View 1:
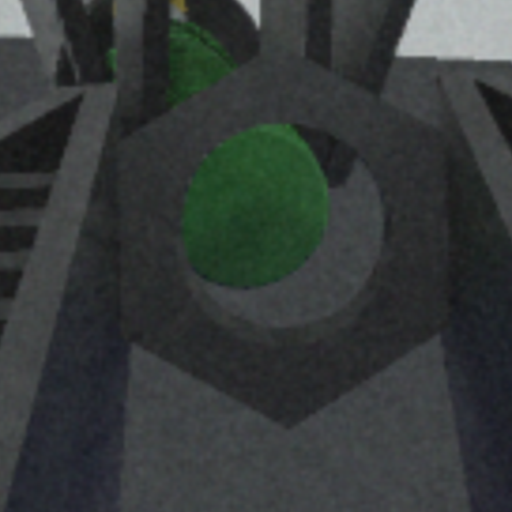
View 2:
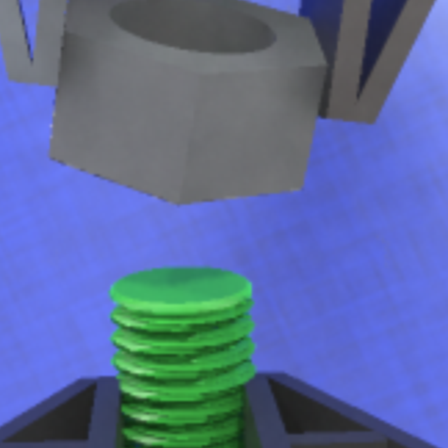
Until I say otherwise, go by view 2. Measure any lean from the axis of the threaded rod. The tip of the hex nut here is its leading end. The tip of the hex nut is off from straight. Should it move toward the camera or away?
toward
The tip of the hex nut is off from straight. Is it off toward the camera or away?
away
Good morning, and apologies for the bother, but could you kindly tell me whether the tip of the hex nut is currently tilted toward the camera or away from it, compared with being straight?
Away
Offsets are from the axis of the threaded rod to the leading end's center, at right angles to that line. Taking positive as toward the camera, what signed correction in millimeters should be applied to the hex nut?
-1.9 mm
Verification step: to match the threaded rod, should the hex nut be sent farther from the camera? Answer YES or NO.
YES
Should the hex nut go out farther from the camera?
Yes
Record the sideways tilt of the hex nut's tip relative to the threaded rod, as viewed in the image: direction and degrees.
Left, 10°
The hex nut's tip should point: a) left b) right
b
